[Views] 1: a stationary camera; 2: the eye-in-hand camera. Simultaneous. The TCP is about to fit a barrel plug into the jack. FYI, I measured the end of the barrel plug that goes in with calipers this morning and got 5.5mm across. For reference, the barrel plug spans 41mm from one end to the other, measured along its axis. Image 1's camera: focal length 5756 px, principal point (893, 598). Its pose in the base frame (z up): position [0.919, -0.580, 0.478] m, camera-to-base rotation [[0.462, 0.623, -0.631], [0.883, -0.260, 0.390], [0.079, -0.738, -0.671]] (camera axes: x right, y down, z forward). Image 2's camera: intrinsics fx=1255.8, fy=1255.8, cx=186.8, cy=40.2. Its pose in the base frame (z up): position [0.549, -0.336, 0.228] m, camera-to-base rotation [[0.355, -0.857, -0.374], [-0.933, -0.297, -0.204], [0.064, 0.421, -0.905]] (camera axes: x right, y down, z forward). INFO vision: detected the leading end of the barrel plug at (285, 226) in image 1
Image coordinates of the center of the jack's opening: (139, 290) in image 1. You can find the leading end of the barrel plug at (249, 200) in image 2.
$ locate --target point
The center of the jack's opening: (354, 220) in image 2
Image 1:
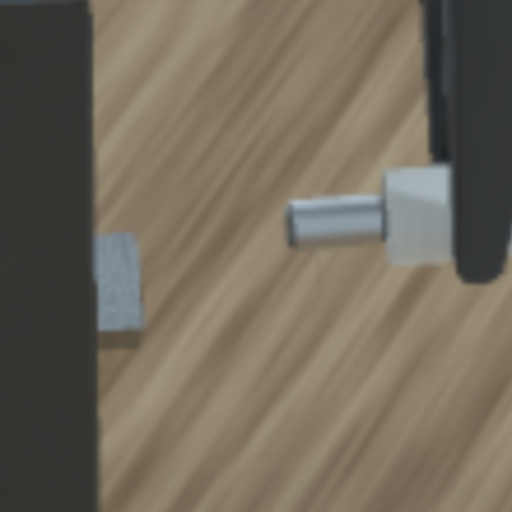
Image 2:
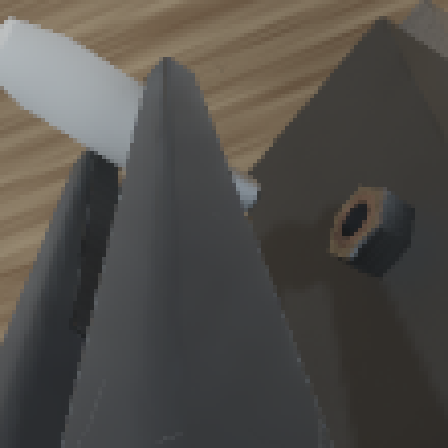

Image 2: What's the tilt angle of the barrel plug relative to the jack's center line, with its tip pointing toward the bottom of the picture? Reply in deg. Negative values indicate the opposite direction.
+1
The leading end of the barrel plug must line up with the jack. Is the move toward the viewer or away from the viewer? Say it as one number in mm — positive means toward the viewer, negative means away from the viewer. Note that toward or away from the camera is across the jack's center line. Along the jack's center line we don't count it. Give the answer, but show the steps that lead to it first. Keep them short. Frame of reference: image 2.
Image 2: tip at (249, 200), jack at (354, 220)
Image 1: tip at (285, 226), jack at (139, 290)
Let g be the gap along the axis, d the offset away from image 2's camera, and s the offset downward in image 2
s ≈ 5.2 mm
In image 2 it looks 13.3 mm out along the axis: 0.88 g + 0.47 d - 0.01 s = 13.3
In image 1 it looks 16.2 mm out along the axis: 1.0 g - 0.07 d - 0.04 s = 16.2
Solving: g = 16.3 mm, d = -2.0 mm
So: -2.0
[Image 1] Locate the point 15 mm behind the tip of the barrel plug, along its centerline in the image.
(423, 215)
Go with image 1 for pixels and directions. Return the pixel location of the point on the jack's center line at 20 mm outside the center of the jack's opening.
(324, 276)
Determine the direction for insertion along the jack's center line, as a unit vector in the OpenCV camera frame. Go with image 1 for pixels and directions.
[-0.97, 0.08, -0.21]
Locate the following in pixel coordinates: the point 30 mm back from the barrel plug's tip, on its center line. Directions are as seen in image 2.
(68, 86)
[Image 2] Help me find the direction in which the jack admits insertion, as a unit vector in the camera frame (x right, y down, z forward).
[0.81, 0.51, 0.30]
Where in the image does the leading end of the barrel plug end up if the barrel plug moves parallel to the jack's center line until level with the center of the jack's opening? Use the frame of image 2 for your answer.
(342, 256)
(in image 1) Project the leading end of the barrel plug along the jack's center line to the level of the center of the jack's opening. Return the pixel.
(134, 237)
